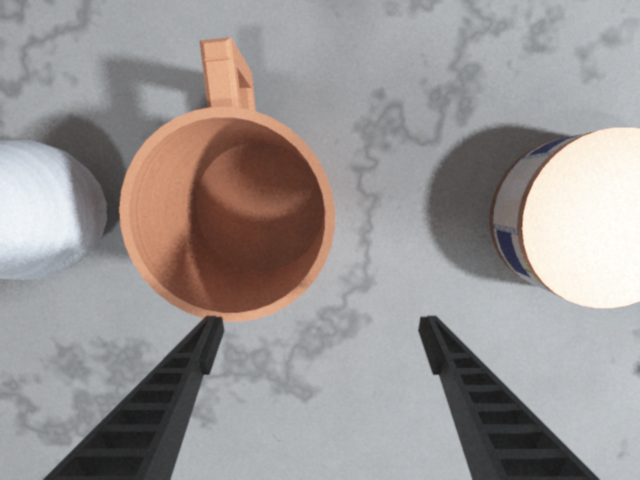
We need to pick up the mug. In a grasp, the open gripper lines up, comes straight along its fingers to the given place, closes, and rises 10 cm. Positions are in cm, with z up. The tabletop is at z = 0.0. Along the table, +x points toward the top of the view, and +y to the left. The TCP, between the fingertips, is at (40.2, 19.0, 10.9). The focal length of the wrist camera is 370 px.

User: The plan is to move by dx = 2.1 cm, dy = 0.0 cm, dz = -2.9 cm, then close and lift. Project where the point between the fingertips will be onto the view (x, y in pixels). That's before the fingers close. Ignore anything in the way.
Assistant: (322, 234)

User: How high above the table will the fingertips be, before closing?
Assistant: 8.0 cm

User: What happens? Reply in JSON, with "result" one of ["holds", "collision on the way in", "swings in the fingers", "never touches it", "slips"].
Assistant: {"result": "never touches it"}

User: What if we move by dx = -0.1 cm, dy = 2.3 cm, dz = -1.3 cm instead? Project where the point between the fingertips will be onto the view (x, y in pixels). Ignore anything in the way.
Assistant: (249, 312)

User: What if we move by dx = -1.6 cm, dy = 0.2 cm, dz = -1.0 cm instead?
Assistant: (315, 360)

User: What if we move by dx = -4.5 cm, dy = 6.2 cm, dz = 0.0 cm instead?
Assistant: (115, 466)

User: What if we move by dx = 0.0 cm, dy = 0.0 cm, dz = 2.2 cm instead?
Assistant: (321, 358)

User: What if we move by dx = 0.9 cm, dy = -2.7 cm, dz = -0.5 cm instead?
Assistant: (413, 285)

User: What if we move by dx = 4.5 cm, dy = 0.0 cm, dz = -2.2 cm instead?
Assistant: (321, 165)

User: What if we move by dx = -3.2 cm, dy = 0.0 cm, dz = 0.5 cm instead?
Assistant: (321, 438)

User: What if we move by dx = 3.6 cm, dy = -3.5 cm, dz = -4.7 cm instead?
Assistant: (410, 192)
